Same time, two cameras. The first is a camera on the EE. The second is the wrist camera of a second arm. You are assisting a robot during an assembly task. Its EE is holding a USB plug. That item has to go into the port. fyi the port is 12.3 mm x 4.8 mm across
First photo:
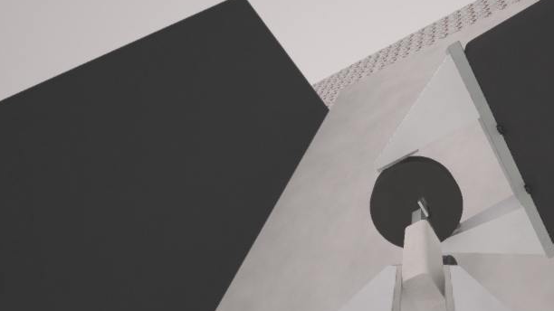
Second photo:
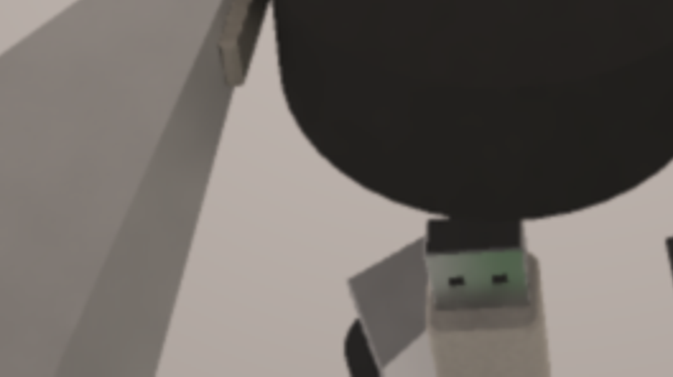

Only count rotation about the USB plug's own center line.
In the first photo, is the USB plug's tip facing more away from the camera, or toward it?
Away
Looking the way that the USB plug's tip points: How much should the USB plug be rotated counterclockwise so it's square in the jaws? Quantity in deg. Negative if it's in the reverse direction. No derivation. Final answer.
-28
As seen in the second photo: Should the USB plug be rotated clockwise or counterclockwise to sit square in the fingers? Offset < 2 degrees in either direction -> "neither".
Counterclockwise
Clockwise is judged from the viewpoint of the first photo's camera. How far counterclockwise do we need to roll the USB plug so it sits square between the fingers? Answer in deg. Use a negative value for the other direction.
-28
